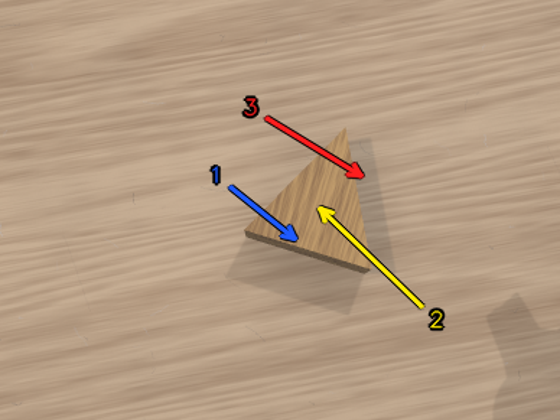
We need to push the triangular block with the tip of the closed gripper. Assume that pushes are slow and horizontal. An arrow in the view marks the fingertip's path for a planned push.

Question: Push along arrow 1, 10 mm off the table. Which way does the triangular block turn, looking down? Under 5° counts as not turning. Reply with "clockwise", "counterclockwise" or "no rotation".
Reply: counterclockwise
